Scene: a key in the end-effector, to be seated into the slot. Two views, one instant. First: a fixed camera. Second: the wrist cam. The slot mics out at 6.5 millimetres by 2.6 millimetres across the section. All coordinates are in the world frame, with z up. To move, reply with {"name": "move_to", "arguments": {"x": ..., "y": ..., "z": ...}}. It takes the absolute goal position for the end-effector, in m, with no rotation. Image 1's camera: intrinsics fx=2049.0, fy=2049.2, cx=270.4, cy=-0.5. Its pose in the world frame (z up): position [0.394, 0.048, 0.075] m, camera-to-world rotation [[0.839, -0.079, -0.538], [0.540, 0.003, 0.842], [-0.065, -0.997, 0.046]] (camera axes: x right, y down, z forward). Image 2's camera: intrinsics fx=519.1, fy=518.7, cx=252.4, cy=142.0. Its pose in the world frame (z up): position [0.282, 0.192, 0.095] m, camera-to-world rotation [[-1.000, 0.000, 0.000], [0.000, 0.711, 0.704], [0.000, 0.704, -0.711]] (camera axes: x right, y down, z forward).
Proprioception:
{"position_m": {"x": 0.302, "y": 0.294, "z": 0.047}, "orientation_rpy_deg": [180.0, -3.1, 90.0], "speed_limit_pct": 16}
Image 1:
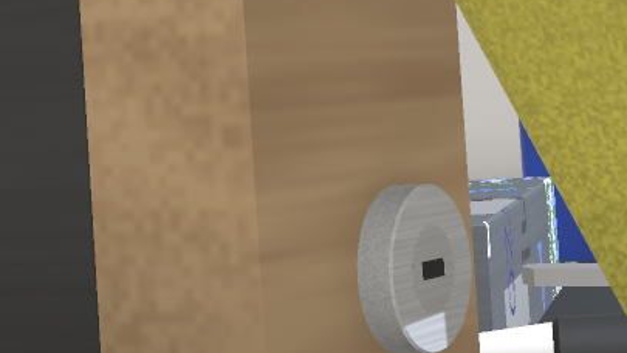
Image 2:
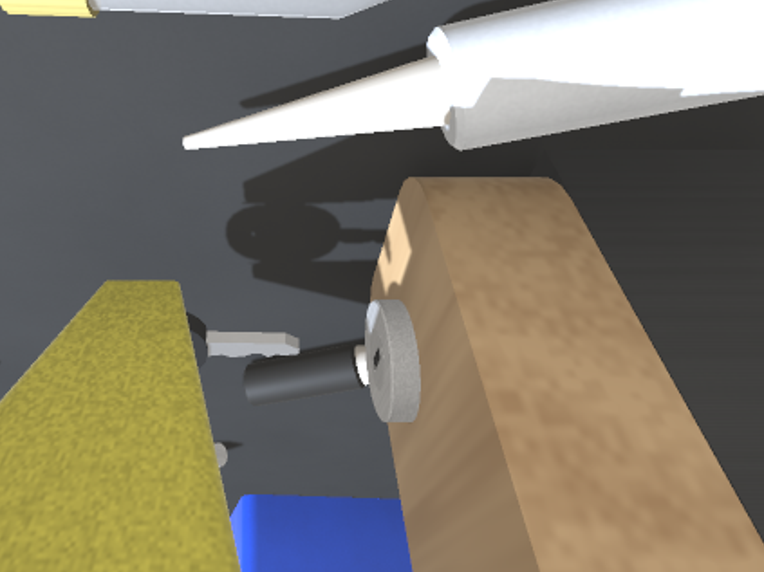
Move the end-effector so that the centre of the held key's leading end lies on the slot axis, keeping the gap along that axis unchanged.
{"name": "move_to", "arguments": {"x": 0.302, "y": 0.300, "z": 0.047}}

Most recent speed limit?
16%
